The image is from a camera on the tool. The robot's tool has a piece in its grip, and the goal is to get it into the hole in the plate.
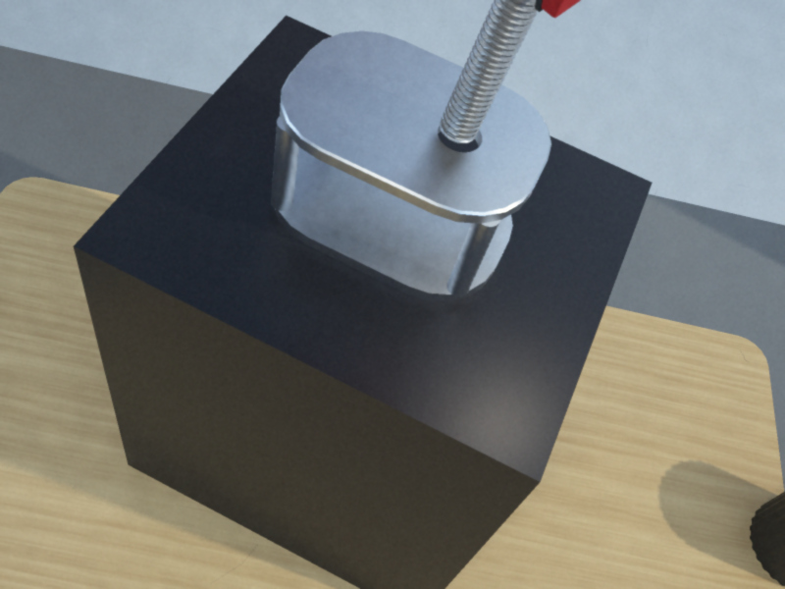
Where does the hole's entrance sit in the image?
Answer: (460, 135)

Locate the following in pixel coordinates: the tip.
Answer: (457, 130)

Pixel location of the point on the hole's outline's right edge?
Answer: (481, 142)

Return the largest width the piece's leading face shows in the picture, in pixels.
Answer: 38

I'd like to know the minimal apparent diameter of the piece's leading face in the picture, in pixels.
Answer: 24

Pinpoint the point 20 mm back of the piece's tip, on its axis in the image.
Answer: (494, 50)

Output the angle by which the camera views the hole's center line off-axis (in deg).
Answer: 46

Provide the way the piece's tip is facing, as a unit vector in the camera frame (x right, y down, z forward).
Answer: [-0.28, 0.57, 0.77]

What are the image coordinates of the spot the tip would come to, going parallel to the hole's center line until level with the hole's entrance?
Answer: (455, 135)

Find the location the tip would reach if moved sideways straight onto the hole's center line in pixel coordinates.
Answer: (461, 129)

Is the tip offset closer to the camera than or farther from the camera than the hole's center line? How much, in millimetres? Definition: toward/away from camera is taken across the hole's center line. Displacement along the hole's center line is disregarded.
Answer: 1 mm closer

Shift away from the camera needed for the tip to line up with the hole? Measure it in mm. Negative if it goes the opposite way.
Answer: 1

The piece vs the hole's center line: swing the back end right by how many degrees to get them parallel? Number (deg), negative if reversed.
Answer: -6

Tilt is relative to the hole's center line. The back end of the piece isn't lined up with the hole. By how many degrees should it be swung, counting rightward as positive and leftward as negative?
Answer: -6°

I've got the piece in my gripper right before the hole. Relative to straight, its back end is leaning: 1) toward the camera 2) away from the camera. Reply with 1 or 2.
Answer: 2

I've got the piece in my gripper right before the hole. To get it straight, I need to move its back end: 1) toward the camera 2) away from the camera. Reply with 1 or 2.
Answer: 1
